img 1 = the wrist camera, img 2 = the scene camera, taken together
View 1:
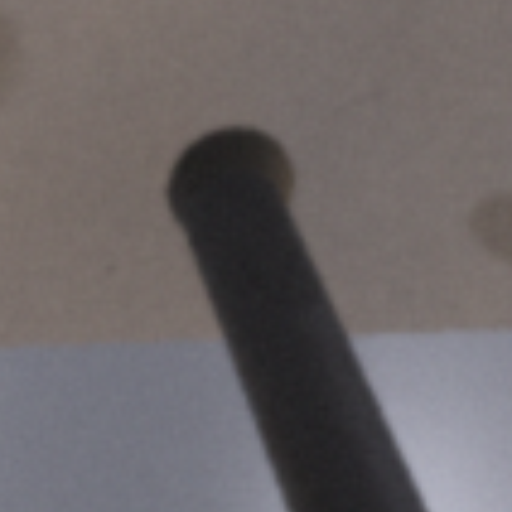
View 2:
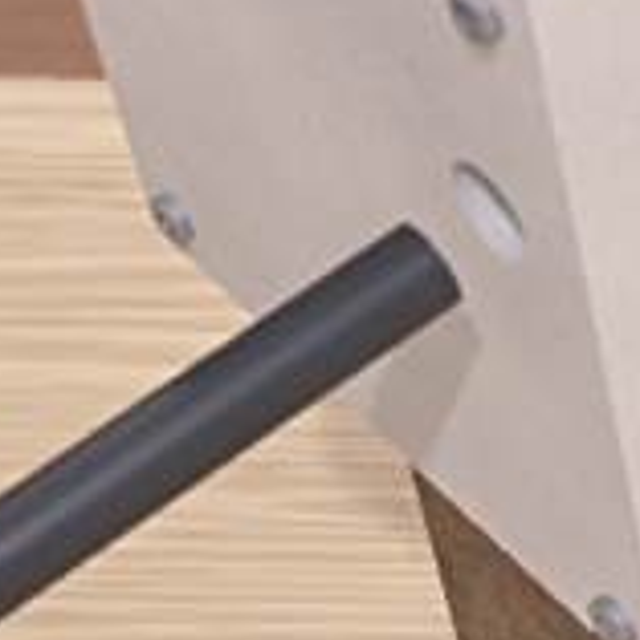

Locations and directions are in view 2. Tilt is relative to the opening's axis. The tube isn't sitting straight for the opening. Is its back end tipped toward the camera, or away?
Away

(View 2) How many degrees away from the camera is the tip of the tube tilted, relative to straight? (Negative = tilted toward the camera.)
-3°

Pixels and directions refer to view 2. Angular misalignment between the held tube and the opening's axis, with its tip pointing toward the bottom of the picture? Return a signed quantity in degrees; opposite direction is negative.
-3

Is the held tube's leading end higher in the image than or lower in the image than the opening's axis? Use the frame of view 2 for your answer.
lower

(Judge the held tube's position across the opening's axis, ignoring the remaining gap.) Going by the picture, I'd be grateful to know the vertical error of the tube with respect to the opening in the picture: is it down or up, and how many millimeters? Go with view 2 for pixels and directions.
Down, 1 mm

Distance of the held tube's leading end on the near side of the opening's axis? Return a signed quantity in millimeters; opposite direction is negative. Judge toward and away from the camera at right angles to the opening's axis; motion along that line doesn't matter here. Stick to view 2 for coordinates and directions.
-1

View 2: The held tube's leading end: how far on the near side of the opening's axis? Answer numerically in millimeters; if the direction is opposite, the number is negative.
-1
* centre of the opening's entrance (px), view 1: [230, 187]
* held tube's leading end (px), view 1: [234, 217]
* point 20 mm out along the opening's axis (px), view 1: [312, 313]
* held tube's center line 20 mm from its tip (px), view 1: [290, 352]
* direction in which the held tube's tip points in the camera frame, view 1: [0.00, -0.41, 0.91]
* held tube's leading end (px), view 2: [431, 262]
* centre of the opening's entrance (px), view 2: [490, 214]
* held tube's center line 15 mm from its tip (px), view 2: [235, 397]
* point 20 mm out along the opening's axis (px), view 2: [223, 374]
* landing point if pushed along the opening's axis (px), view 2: [493, 224]
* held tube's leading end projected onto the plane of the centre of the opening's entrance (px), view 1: [216, 189]
